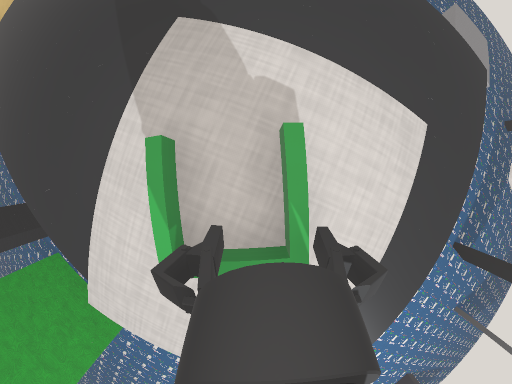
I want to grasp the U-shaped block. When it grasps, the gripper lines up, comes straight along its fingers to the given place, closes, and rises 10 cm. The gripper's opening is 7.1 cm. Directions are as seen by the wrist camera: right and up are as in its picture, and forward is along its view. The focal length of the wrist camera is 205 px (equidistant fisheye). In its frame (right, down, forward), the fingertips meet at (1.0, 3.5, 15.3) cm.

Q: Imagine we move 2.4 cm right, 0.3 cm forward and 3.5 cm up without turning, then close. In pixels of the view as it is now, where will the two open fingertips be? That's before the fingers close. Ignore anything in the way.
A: (255, 190) and (342, 192)

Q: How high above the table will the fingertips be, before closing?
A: 2.2 cm

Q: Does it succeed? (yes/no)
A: yes

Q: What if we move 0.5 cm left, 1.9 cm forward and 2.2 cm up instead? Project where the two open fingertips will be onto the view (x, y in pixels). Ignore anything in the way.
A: (220, 206) and (303, 207)

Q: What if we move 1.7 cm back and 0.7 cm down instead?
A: (219, 251) and (320, 252)
